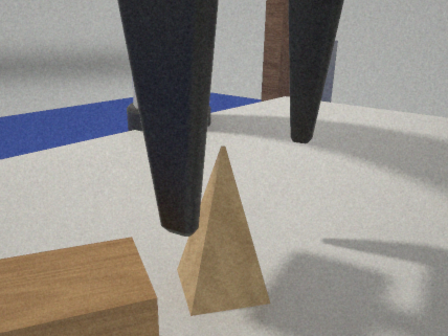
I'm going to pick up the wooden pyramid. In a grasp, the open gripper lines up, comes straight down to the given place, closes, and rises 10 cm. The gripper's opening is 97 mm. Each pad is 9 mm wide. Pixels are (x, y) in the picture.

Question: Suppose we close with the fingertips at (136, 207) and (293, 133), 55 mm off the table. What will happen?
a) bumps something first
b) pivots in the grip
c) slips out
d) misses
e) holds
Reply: c
